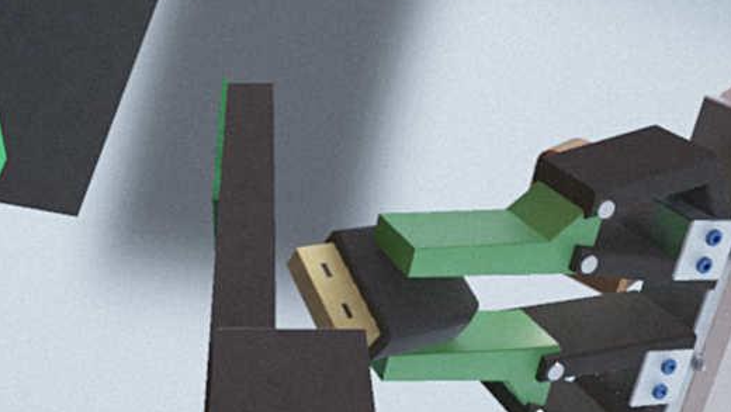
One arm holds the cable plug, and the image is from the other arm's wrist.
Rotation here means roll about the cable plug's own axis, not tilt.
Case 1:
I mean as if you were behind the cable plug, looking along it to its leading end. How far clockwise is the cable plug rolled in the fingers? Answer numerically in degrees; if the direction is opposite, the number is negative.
-28
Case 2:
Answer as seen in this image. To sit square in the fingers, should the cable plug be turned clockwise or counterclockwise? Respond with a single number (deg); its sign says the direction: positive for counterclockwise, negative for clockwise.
28
